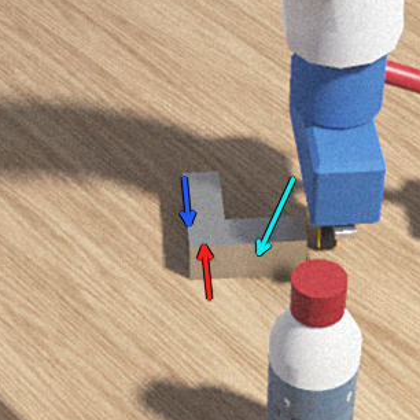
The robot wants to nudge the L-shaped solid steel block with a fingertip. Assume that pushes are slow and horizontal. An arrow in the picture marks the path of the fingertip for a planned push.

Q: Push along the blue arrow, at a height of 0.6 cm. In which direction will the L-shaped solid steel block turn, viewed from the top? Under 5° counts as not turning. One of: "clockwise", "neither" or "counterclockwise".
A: counterclockwise
